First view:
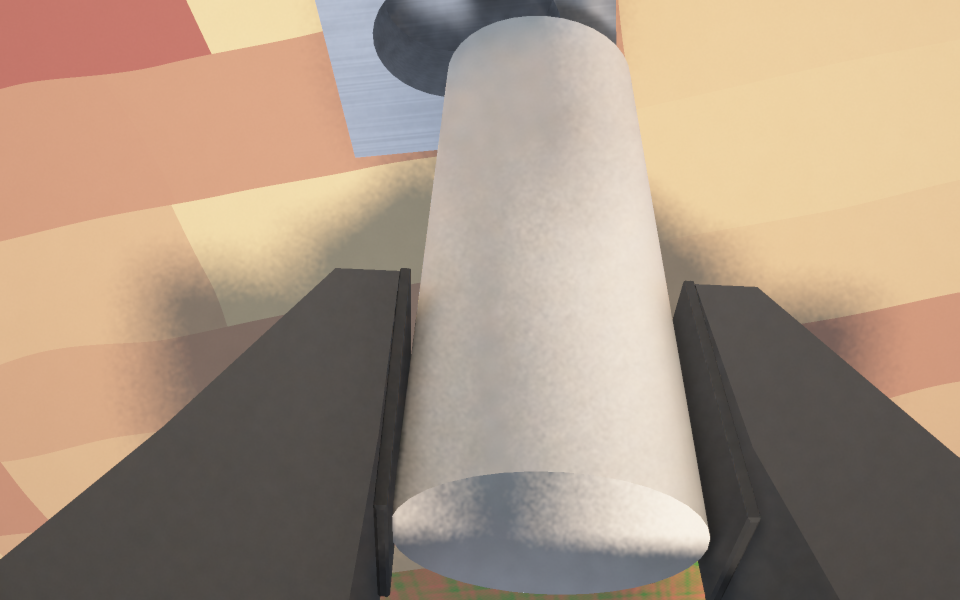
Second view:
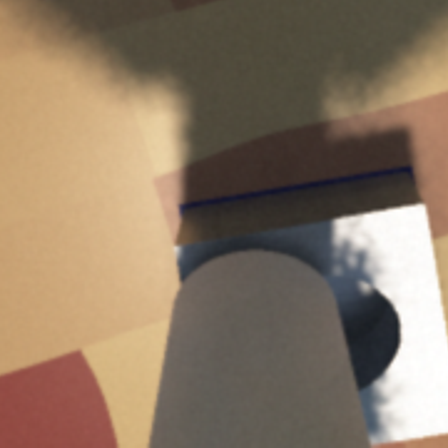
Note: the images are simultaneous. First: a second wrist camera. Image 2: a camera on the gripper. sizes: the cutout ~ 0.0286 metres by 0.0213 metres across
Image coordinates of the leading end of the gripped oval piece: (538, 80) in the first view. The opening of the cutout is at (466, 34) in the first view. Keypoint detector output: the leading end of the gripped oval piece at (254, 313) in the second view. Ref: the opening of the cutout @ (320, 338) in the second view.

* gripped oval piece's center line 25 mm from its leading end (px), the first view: (540, 177)
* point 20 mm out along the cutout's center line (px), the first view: (463, 100)
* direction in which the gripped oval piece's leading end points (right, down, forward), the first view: [0.04, -0.70, 0.71]
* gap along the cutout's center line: 2.6 mm
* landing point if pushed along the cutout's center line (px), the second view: (255, 305)
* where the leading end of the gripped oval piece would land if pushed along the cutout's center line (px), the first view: (538, 71)

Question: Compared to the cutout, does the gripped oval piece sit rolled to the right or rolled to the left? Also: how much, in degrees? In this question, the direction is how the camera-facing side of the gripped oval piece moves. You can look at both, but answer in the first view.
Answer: 9.9° right

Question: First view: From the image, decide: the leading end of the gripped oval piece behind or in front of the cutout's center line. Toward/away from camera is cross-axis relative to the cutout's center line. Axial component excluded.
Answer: behind

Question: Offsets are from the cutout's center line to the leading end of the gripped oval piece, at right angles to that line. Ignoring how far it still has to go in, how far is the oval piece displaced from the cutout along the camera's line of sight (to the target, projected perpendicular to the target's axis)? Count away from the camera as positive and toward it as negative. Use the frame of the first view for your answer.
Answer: +6.5 mm

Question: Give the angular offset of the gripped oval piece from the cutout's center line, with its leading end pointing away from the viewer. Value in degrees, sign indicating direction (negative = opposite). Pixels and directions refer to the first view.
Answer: -2.1

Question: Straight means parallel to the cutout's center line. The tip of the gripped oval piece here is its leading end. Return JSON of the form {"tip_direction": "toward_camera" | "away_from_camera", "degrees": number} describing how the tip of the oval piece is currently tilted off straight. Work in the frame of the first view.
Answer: {"tip_direction": "toward_camera", "degrees": 2.1}

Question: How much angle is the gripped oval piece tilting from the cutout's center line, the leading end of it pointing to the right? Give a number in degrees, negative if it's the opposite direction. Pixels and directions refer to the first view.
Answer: 1.7

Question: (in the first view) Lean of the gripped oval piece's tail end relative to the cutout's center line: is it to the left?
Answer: yes

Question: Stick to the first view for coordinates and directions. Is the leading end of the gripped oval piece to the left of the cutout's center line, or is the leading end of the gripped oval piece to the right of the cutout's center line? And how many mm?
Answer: 10.8 mm right

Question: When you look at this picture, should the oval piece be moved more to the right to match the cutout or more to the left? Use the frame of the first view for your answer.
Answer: left
